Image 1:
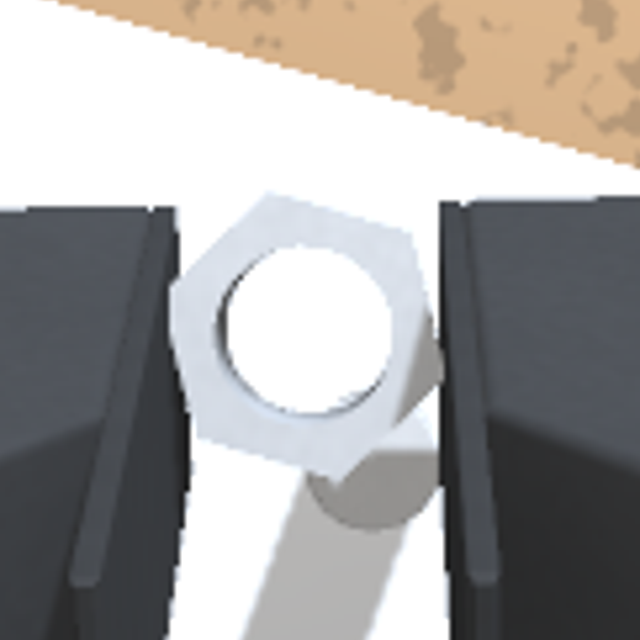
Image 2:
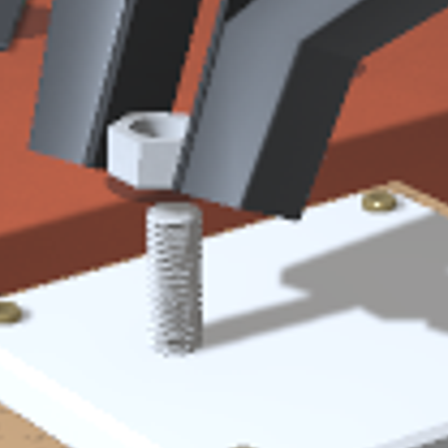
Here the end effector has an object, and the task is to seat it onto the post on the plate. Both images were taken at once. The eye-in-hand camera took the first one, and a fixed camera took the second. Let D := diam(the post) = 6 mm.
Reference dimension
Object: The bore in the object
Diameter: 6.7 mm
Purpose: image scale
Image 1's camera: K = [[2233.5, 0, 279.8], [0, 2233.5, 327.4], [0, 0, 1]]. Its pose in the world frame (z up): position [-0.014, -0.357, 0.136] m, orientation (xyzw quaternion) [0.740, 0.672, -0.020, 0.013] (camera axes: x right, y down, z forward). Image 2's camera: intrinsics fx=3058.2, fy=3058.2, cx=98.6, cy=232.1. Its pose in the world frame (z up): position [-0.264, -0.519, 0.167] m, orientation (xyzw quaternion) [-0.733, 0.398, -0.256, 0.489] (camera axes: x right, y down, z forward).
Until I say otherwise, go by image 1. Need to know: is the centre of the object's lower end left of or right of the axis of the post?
left
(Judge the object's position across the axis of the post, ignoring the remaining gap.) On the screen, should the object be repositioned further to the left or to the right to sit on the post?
It should be repositioned further to the right.
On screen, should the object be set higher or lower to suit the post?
lower
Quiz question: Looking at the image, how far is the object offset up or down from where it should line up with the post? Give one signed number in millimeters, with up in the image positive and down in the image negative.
+5.6 mm
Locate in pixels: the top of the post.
(373, 463)
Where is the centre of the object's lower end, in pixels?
(309, 328)
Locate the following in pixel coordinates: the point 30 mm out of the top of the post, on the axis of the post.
(368, 517)
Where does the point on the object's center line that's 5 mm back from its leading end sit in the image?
(303, 336)
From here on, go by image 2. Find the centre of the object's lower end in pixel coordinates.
(159, 174)
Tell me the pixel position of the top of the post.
(174, 211)
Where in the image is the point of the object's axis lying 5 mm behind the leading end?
(161, 128)
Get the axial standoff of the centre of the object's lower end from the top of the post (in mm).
6.7 mm
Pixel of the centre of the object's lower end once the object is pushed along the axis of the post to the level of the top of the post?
(160, 233)
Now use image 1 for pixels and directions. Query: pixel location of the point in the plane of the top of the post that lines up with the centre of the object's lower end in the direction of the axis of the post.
(315, 330)
